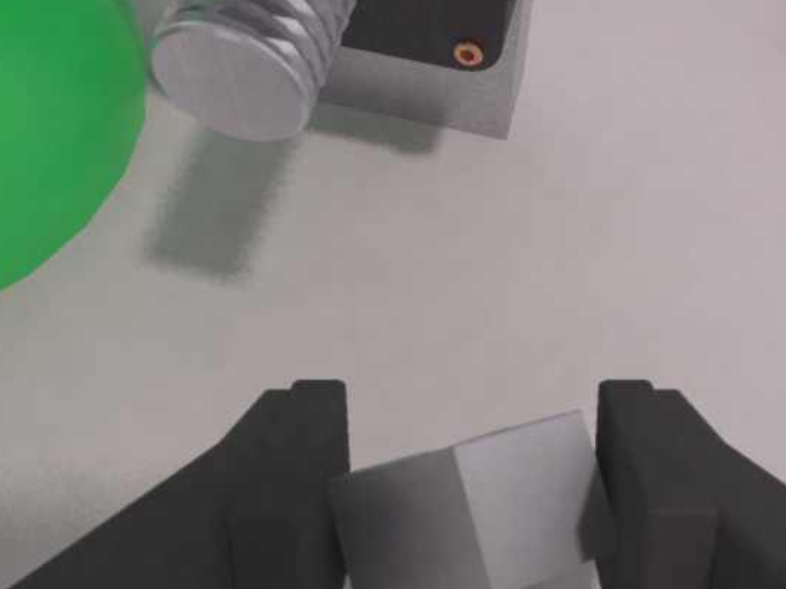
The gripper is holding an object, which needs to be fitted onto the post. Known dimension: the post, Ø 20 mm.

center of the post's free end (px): [228, 90]
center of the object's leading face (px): [454, 443]
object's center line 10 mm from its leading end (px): [475, 518]
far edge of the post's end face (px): [226, 134]
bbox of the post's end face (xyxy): [152, 32, 302, 141]
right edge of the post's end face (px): [301, 117]
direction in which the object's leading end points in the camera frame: [-0.27, -0.96, 0.12]

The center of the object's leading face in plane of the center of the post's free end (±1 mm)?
no
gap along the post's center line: 27.4 mm
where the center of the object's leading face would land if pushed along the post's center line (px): [498, 267]
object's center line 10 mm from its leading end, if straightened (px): [436, 517]

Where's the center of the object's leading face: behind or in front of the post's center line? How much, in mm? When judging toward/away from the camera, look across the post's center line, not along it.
18.1 mm behind

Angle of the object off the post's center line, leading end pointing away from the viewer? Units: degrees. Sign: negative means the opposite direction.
-12

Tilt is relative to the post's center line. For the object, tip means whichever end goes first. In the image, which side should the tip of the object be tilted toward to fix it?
Right

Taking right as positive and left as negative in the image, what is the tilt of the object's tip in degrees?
-32°
